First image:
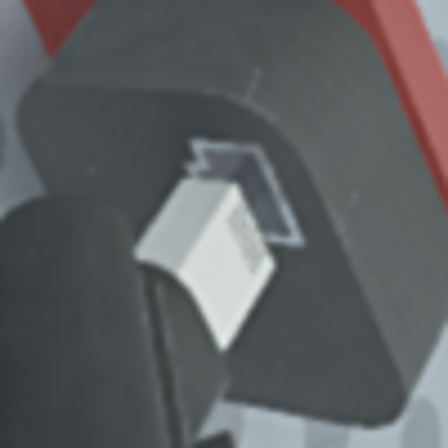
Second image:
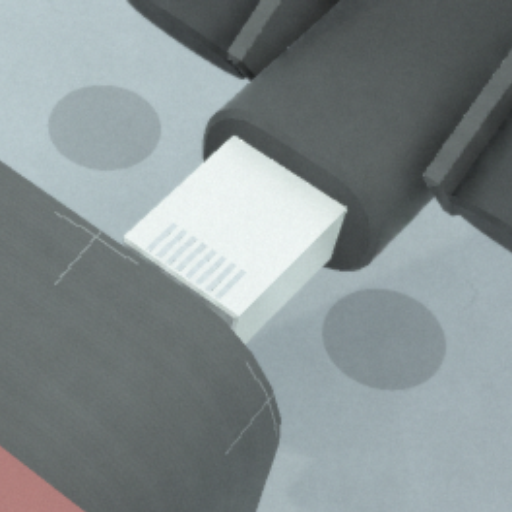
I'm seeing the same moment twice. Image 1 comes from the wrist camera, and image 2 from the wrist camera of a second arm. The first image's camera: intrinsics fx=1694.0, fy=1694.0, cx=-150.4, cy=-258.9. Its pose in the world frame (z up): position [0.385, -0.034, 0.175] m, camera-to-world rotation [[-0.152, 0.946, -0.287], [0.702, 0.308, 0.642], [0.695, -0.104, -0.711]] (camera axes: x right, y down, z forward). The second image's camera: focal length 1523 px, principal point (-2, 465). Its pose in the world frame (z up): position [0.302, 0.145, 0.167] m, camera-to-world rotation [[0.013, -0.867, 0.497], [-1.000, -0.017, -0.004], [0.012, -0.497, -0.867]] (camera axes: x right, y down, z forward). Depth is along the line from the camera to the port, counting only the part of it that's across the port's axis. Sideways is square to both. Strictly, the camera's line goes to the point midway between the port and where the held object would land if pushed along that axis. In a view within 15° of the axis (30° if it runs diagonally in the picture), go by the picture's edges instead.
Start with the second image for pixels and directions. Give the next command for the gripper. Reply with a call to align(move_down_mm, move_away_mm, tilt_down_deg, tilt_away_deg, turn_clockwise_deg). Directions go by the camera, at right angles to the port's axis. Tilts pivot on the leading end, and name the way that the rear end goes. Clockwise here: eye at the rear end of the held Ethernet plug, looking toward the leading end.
align(0.0, 0.0, 0, 0, 0)
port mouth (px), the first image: (247, 192)
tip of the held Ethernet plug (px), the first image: (229, 220)
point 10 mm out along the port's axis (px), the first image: (207, 255)
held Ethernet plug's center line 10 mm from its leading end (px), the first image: (188, 285)
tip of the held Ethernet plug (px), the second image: (173, 302)
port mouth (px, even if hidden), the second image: (138, 336)
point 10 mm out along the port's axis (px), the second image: (215, 262)
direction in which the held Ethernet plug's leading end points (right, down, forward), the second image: [-0.67, 0.64, -0.38]
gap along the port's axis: 4.6 mm
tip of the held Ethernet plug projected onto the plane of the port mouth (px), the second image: (138, 336)
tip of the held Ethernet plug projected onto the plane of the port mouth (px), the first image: (247, 192)
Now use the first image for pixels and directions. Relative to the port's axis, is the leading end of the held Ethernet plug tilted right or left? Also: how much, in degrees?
0°
